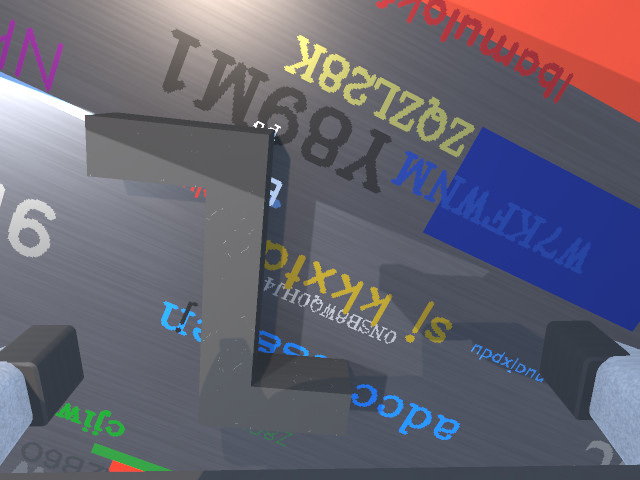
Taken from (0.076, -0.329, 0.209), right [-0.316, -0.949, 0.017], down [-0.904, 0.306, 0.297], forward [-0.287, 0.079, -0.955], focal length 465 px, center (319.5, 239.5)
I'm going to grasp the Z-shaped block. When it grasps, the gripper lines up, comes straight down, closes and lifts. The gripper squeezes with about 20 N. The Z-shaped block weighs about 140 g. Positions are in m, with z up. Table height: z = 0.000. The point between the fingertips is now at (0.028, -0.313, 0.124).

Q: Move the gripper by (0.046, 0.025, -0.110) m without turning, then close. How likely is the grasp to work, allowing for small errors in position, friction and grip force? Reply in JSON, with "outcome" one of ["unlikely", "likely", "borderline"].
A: {"outcome": "borderline"}
